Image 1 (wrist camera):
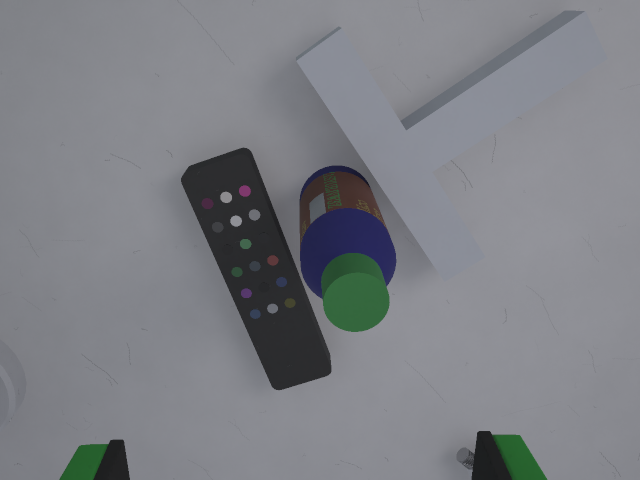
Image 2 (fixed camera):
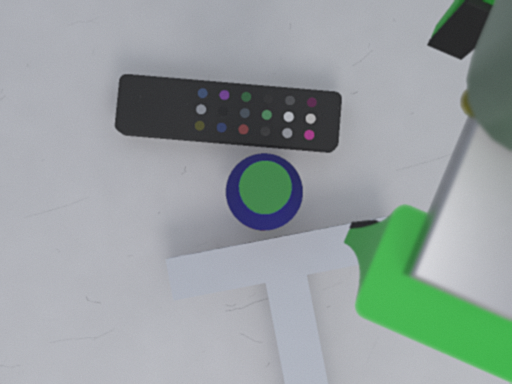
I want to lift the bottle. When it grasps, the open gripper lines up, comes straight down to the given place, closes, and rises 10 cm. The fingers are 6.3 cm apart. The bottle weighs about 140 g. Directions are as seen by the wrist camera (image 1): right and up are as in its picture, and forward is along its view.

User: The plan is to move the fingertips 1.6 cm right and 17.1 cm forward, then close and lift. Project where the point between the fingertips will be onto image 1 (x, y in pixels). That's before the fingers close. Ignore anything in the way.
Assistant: (347, 325)

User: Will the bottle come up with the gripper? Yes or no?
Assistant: No

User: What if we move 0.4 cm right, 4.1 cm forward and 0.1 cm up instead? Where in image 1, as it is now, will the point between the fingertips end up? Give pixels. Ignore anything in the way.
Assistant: (324, 395)
